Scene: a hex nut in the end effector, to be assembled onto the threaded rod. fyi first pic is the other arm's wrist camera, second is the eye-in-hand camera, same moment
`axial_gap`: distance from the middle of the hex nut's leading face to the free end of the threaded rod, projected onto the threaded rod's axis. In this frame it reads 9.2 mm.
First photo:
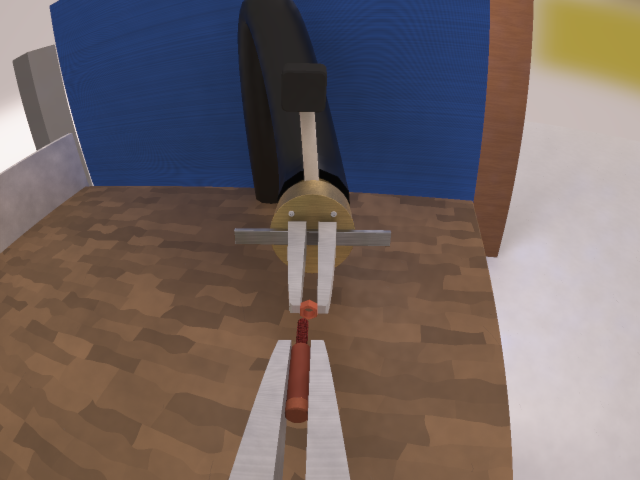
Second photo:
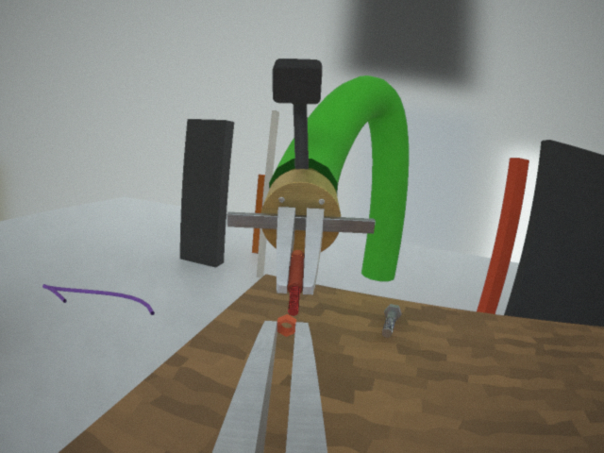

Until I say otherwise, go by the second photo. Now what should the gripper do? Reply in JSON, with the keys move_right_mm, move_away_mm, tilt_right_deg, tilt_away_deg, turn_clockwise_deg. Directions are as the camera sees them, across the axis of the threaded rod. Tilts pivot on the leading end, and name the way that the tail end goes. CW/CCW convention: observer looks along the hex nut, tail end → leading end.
{"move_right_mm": 2.6, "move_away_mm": -0.3, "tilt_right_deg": 4, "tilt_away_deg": 7, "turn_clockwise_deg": 0}
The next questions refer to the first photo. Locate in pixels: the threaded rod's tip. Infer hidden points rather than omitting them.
x=303, y=322
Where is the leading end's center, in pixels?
x=308, y=313
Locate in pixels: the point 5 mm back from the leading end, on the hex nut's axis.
x=309, y=307
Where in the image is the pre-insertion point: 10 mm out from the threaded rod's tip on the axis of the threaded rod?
x=303, y=311
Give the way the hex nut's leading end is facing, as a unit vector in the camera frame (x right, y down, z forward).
[-0.06, 0.51, -0.86]
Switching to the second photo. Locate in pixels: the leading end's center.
x=287, y=322
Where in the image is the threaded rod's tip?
x=293, y=312
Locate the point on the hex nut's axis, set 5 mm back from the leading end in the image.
x=286, y=327
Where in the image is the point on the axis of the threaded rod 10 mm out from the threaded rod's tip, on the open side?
x=292, y=323
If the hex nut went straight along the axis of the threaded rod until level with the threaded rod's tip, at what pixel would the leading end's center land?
x=288, y=312
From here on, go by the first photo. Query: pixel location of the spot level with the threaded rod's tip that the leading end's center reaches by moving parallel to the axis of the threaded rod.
x=308, y=322
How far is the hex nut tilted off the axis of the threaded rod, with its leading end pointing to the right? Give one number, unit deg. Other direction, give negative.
-3
